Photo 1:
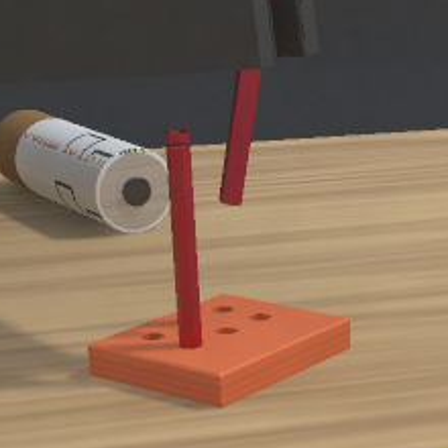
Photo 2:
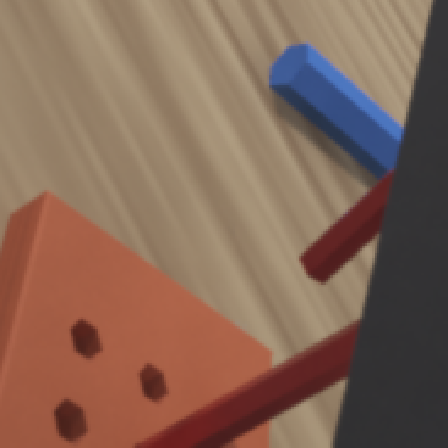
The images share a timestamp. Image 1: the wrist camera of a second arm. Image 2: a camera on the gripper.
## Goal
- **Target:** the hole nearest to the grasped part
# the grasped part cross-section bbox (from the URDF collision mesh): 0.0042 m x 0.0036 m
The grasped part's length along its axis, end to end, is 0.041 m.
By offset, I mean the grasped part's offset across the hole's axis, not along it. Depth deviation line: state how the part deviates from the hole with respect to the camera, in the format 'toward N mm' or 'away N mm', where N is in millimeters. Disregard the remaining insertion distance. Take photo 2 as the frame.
toward 0.8 mm
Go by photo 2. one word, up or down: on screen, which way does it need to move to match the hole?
down
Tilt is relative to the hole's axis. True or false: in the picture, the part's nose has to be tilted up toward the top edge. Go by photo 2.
True
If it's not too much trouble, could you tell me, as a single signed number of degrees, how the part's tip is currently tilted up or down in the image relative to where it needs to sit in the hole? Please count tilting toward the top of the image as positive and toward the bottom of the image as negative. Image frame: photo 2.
-11°
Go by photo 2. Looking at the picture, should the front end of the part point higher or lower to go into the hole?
higher
